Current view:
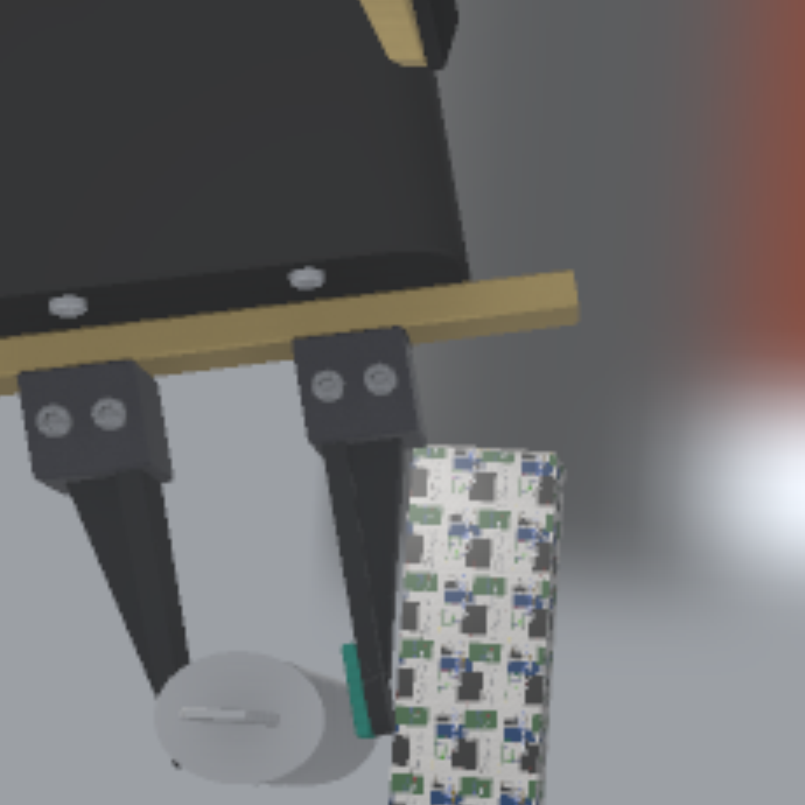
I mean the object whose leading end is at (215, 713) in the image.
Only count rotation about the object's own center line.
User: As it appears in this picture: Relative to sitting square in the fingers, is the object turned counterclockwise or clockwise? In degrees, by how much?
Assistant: clockwise, 13°

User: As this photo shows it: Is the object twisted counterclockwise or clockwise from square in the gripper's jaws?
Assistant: clockwise
